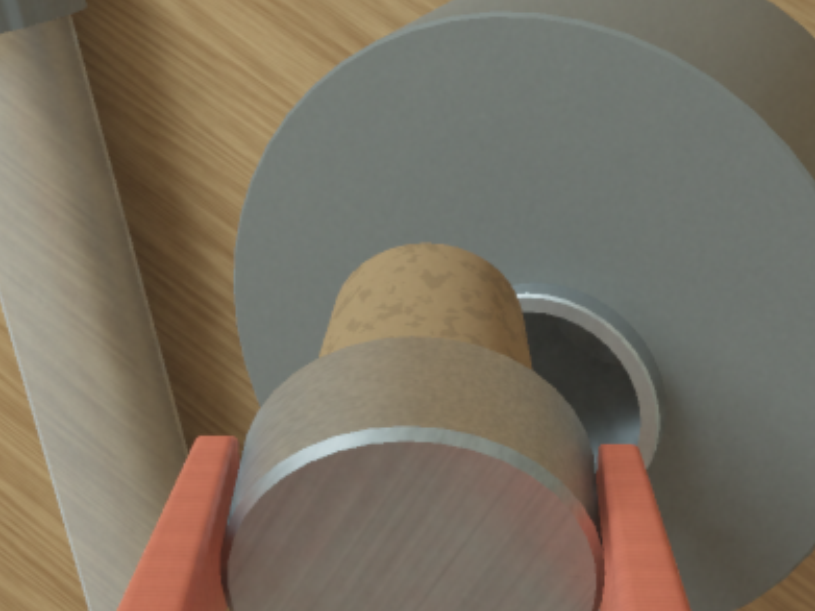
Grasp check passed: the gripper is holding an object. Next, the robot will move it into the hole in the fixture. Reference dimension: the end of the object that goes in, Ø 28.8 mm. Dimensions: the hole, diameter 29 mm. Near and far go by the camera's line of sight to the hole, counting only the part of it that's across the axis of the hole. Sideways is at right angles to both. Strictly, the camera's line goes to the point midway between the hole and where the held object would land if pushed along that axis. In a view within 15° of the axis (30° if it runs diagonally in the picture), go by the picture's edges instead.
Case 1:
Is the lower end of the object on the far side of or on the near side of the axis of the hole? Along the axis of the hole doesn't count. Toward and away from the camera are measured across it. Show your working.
Tip at (428, 323), hole at (542, 405)
Gap along the axis ≈ 16.6 mm
Pushed straight in, it lands at (472, 276)
Its miss has a component of 54.8 px to the near side
Scale that way ≈ 5.99 px/mm
Offset = 54.8 / 5.99 = 9.1 mm
So: near side

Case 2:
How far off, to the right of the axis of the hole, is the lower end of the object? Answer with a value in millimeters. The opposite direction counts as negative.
-19.3

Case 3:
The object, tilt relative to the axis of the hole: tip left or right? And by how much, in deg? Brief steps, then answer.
Tip at (428, 323)
30 mm back along its center line: (418, 481)
If it were straight, that would be at (327, 429)
The difference has a component of 103.4 px right
At about 8.88 px/mm, that's 103.4 / 8.88 = 11.6 mm
Its tail end leans asin(11.6 / 30) = 23° that way, so its tip points left
So: 23° left

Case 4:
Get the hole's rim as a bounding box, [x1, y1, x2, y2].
[449, 312, 640, 497]

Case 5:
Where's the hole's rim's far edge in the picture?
(489, 469)

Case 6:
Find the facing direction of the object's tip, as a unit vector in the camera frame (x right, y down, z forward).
[0.01, -0.44, 0.90]

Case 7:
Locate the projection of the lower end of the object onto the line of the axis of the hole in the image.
(504, 462)

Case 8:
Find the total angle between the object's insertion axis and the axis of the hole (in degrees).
23
